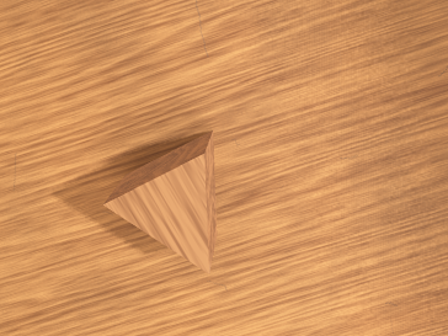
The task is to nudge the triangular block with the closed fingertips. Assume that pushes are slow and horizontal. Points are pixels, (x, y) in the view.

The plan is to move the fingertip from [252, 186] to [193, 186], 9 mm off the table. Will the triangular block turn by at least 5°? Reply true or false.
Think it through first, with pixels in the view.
In the view, it goes mostly left.
The center of mass is at [179, 195]. Projected to the push's height, it's at [183, 186].
The push's line passes through the center of mass.
Pushing left, through the center of mass, slides it with almost no turn.
Answer: false
